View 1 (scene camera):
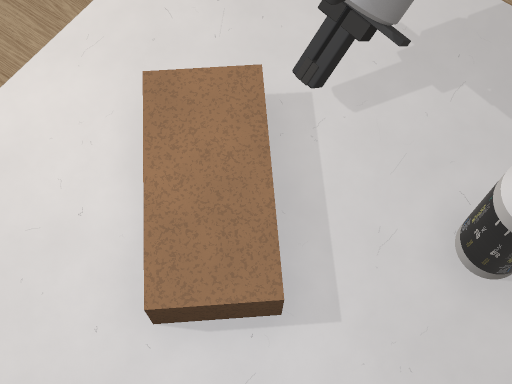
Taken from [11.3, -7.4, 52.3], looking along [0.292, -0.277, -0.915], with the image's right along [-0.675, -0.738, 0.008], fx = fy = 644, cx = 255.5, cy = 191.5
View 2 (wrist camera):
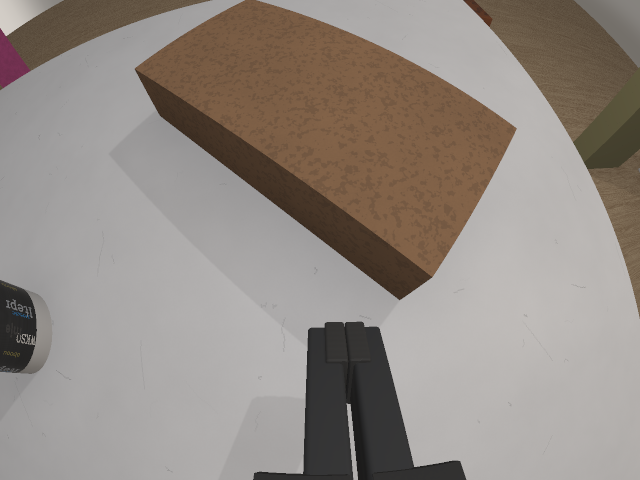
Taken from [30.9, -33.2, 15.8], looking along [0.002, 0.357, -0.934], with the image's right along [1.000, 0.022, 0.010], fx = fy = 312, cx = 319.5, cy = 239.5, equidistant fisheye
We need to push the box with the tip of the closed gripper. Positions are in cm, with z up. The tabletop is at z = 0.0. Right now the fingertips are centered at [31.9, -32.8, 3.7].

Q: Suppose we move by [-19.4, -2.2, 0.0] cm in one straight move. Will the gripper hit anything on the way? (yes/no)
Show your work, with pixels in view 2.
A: Path of the gripper's tip: [342, 344] to [0, 336]
Height above the table: 3.7 cm to 3.7 cm
After 17.0 cm, a finger hits the bottle at [7, 333].
Answer: yes

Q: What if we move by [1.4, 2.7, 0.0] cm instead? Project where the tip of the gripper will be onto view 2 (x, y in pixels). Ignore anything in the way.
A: [377, 277]

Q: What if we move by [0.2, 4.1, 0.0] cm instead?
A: [347, 244]

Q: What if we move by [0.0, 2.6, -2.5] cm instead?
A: [338, 291]

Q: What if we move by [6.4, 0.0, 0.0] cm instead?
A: [490, 337]
